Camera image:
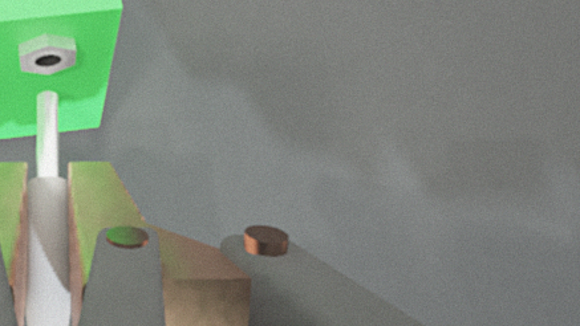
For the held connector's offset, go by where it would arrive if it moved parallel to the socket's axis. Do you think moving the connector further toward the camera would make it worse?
No
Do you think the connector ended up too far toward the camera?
No
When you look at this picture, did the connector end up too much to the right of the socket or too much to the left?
left
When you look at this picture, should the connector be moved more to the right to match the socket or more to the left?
right
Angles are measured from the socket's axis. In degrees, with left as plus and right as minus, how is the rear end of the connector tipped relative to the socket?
+6°
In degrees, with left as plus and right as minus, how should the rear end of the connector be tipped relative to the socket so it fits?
-6°
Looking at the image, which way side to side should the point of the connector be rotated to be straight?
Left
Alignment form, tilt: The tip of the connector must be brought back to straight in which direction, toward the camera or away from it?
The tip must be brought back 6° toward the camera.
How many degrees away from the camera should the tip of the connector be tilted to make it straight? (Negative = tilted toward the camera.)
-6°
